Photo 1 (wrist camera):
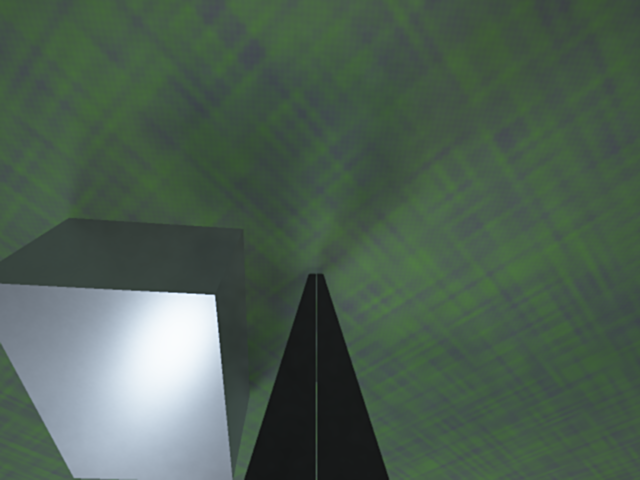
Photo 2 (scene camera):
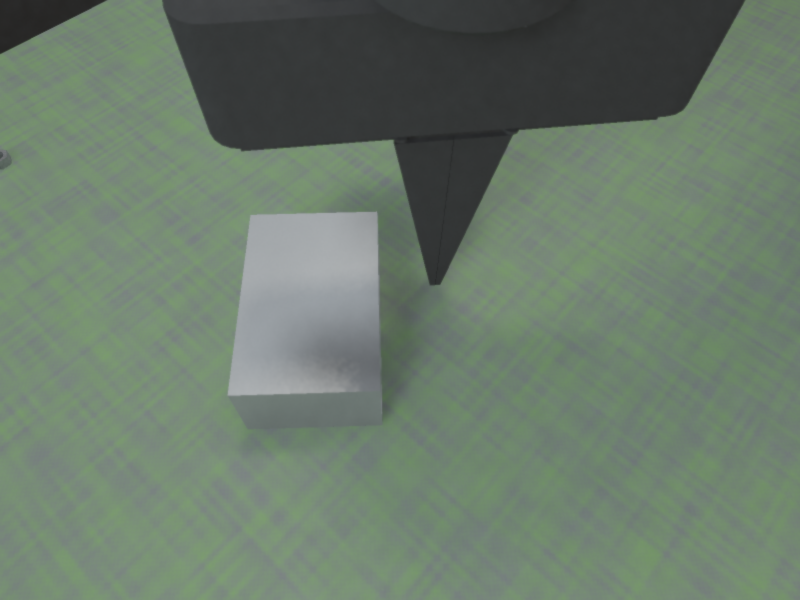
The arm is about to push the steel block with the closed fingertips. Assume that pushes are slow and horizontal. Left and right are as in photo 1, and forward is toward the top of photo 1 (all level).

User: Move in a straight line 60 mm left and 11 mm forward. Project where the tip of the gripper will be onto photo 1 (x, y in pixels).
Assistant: (126, 255)

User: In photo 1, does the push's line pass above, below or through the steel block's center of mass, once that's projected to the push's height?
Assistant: Above it

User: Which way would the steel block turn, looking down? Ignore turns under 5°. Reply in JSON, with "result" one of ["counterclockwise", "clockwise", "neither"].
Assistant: {"result": "counterclockwise"}
